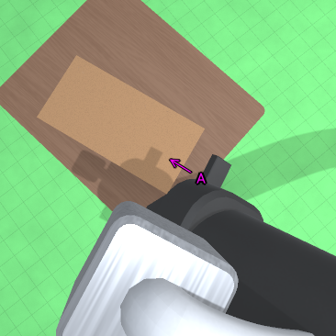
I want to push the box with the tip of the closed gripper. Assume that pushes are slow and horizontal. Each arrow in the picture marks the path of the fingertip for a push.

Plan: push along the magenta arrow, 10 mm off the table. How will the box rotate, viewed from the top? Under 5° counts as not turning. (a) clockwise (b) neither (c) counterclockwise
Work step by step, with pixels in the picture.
The push goes from (190, 172) to (170, 159).
In the picture, it goes mostly left.
The center of mass is at (124, 129). Projected to the push's height, it's at (127, 133).
The push's line passes through the center of mass.
Pushing left, through the center of mass, slides it with almost no turn.
Answer: b
